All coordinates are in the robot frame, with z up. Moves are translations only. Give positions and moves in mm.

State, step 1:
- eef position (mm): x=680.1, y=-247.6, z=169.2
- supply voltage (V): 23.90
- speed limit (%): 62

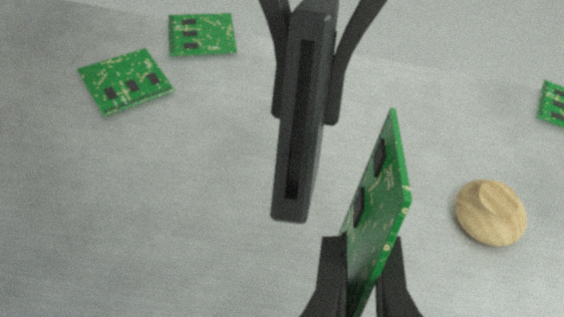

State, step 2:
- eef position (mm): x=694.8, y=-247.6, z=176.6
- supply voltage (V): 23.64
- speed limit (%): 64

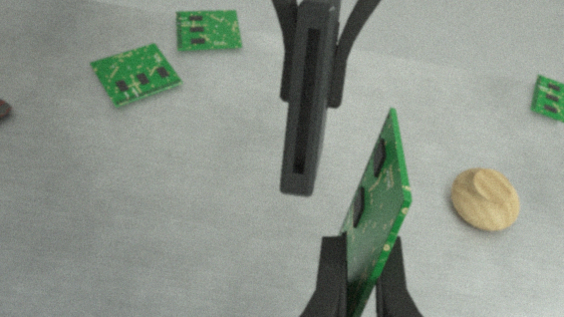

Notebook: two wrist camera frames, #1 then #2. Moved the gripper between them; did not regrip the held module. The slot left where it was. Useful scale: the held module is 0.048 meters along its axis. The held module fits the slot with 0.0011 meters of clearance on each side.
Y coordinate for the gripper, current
-247.6
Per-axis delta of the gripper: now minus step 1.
x=14.7, y=0.0, z=7.4
